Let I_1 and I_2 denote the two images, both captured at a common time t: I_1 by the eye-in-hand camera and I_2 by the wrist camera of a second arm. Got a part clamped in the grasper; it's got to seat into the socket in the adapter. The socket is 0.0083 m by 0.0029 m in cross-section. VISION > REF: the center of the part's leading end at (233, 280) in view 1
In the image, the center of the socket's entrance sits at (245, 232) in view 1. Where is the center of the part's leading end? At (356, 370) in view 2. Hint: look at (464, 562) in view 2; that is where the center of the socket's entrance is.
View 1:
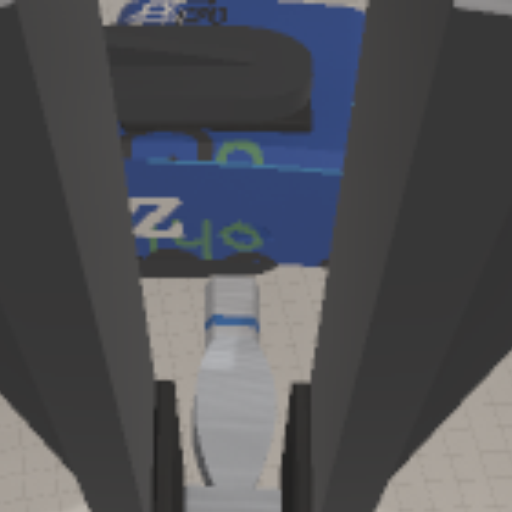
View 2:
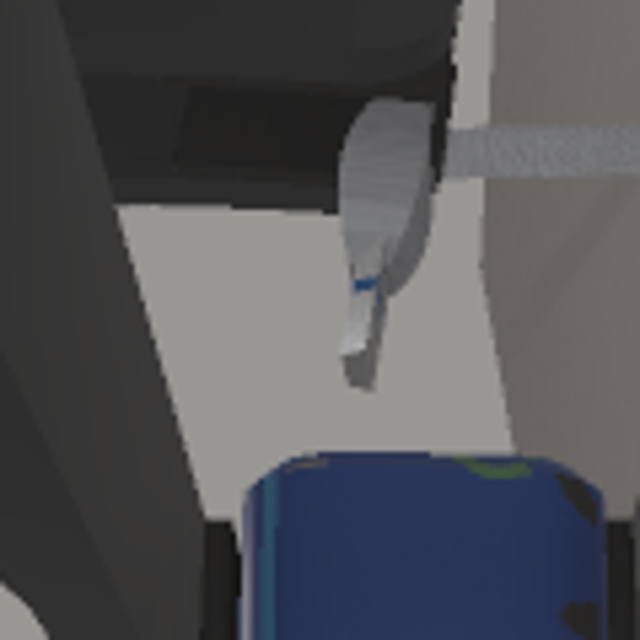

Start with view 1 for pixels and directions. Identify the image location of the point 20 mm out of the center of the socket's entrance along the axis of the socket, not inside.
(235, 333)
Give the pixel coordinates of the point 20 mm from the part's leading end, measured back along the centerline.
(232, 410)
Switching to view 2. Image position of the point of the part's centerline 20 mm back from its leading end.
(386, 195)
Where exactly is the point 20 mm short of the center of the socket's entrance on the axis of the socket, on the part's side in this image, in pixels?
(462, 352)
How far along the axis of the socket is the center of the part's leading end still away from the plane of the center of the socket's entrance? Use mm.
18 mm
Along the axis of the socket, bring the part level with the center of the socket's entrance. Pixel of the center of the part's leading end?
(354, 558)
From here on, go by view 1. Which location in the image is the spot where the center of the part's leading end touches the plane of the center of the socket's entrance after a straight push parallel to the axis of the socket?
(242, 190)
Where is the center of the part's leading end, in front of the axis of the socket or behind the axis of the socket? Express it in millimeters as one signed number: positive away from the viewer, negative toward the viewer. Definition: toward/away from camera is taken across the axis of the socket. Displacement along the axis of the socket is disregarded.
-9
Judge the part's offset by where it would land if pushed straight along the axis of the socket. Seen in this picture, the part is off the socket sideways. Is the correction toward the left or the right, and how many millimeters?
Toward the right, 1 mm
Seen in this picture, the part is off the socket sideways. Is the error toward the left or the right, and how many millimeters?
Toward the left, 1 mm
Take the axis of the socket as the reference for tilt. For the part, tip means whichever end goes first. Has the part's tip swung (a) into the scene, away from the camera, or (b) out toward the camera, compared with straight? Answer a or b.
b
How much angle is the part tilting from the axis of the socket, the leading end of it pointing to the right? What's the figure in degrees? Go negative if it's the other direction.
-4
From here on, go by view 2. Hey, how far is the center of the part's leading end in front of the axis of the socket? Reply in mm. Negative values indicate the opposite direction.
1
